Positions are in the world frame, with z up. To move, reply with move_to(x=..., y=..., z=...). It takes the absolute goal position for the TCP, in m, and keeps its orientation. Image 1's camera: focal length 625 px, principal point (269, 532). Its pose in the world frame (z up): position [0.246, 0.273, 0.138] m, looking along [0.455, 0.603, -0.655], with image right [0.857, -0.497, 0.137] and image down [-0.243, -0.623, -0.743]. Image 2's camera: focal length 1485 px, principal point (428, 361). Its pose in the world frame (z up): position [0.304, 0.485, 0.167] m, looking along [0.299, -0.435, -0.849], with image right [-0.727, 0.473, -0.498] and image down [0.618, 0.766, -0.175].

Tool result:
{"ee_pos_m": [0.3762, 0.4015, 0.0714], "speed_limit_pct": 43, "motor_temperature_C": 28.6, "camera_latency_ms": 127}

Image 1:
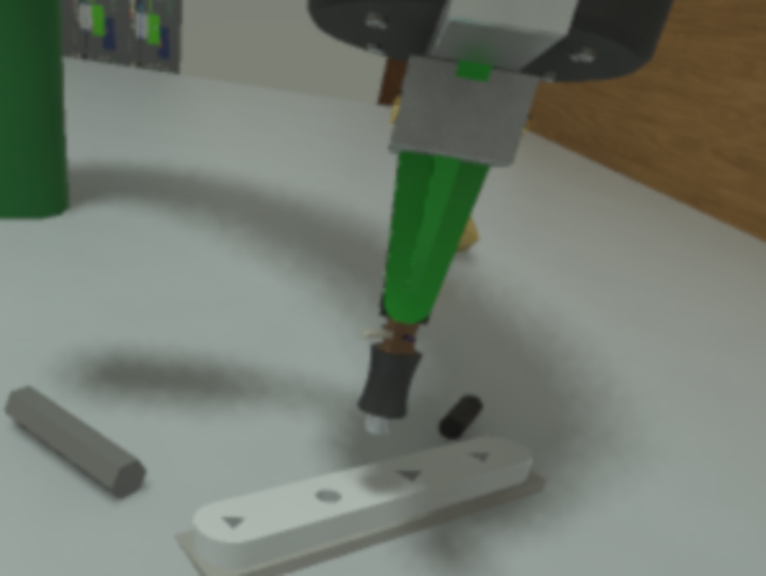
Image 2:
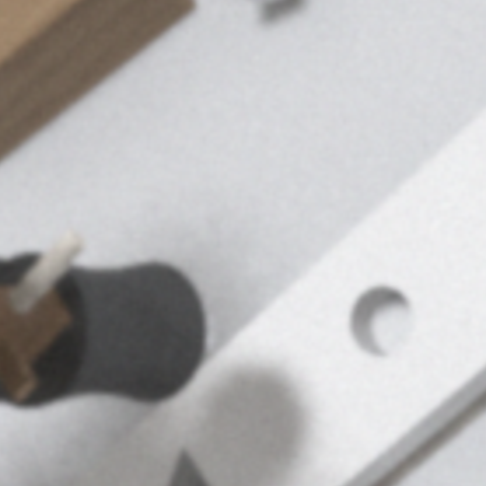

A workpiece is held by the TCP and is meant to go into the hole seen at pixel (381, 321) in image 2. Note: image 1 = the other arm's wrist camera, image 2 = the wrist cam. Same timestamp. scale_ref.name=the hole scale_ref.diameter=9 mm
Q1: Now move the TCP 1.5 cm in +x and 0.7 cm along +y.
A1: move_to(x=0.3912, y=0.4085, z=0.0714)

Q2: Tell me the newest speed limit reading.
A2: 43%
